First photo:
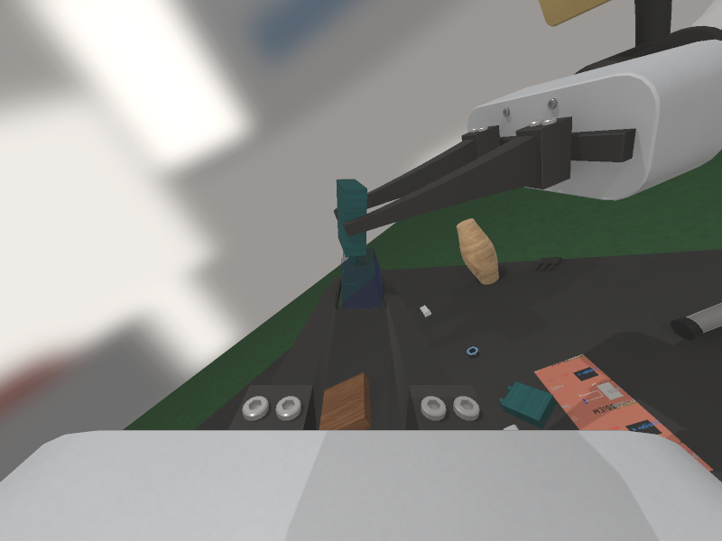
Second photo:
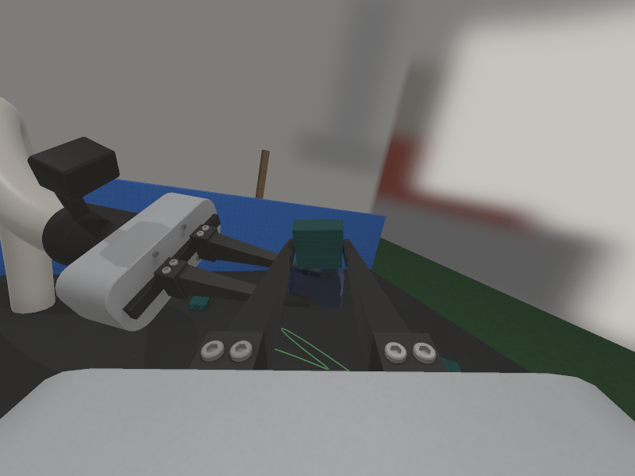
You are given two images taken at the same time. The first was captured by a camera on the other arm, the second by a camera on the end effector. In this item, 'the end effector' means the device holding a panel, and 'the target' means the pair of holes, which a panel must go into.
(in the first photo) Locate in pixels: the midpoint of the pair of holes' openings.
[360, 257]
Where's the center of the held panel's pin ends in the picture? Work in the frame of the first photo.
[350, 256]
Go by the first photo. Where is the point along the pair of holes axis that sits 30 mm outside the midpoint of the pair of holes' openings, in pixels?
[360, 209]
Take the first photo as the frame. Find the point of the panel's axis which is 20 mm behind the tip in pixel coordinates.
[350, 225]
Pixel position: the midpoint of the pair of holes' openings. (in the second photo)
[316, 274]
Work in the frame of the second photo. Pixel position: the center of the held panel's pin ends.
[320, 268]
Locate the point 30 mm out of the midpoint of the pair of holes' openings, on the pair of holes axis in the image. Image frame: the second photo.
[317, 246]
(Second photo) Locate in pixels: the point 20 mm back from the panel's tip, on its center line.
[319, 250]
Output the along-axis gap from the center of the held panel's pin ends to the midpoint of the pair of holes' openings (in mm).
0.6
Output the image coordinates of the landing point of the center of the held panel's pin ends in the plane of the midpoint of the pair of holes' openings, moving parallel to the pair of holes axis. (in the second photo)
[320, 268]
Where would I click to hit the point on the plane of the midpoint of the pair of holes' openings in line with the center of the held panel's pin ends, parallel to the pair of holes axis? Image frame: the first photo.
[350, 257]
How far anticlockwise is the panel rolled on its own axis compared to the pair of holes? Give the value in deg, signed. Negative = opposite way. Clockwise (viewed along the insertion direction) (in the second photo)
+7.6
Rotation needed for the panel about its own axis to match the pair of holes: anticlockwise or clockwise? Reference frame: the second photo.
Clockwise
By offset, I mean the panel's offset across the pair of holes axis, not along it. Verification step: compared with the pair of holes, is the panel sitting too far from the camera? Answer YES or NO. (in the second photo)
YES
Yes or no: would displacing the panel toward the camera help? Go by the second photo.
Yes
